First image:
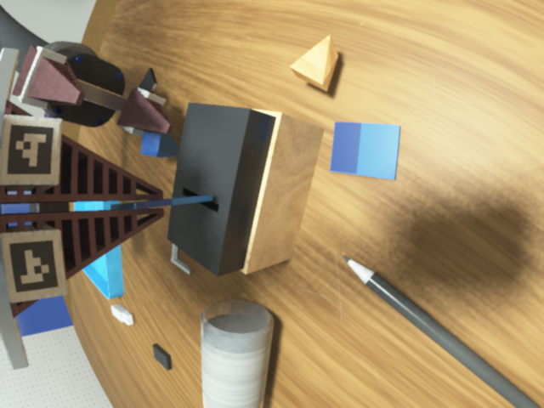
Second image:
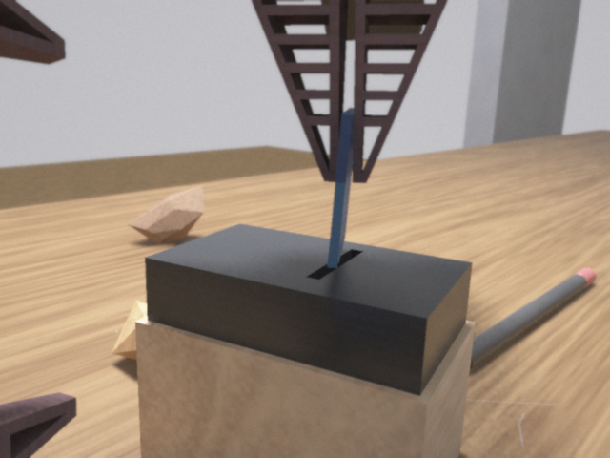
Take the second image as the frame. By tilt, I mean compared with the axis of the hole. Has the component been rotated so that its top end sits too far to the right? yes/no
yes
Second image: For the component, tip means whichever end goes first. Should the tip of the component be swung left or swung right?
It should be swung right.
